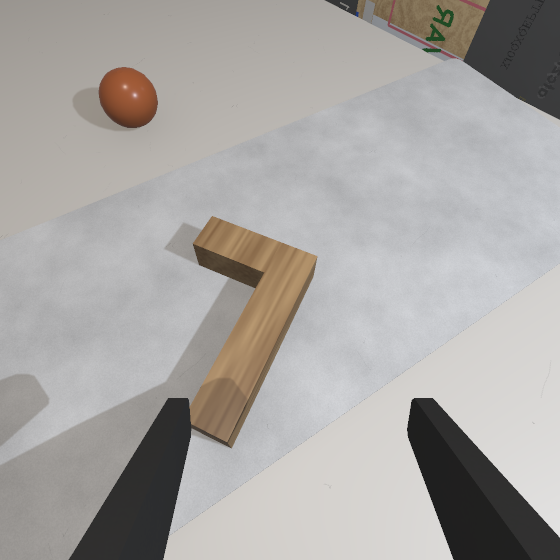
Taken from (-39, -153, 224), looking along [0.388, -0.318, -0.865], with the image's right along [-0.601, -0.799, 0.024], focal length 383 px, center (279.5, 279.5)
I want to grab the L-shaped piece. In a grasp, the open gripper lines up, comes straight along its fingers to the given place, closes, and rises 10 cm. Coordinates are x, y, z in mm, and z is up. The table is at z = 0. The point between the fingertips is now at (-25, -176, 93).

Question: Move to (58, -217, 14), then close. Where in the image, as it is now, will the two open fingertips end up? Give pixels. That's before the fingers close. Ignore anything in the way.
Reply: (202, 287) and (317, 288)

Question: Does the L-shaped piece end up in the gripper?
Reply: Yes

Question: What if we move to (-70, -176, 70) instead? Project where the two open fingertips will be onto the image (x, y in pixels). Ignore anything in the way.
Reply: (272, 542) and (486, 540)
